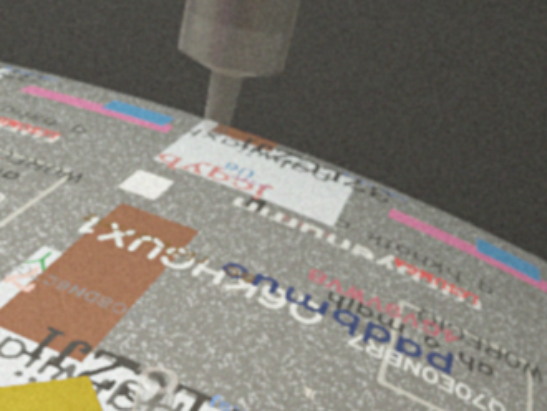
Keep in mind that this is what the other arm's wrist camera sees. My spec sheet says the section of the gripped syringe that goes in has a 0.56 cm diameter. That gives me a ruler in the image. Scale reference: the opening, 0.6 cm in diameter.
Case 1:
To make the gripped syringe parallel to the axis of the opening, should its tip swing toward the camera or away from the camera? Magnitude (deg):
1 deg away
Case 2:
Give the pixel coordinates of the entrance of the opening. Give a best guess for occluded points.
(159, 378)
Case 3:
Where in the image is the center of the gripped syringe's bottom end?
(214, 131)
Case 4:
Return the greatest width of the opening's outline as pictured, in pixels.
25
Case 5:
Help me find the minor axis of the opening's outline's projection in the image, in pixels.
16
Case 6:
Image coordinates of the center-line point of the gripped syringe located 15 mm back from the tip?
(230, 58)
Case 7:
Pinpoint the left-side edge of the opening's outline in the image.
(147, 375)
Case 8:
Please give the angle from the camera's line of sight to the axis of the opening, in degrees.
49
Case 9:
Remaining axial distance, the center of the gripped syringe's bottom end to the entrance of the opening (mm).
63 mm
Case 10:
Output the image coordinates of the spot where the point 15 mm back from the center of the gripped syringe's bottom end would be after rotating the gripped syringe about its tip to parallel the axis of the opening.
(230, 58)
